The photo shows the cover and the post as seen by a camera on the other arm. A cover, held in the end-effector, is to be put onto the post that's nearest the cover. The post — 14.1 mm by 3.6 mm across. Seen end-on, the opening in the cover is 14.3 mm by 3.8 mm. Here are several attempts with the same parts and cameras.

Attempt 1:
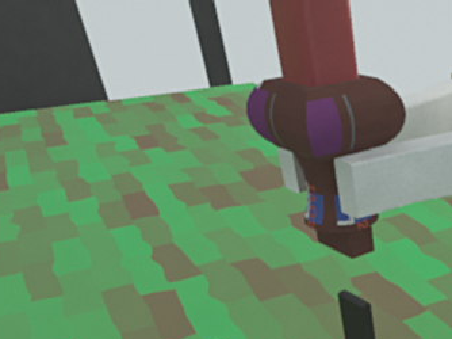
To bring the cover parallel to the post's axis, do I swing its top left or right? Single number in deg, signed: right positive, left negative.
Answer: 0

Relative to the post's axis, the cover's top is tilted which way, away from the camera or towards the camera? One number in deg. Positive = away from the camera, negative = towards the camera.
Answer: 0

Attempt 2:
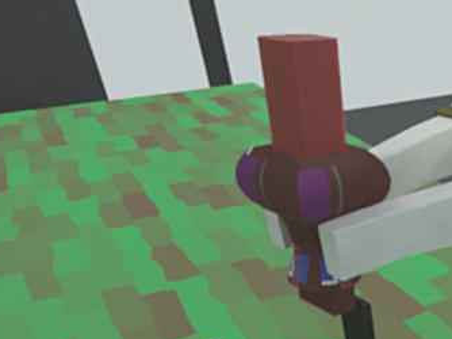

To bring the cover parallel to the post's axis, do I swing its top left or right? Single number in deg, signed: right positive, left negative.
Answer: -3

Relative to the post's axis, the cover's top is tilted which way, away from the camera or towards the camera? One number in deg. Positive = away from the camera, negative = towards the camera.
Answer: 2
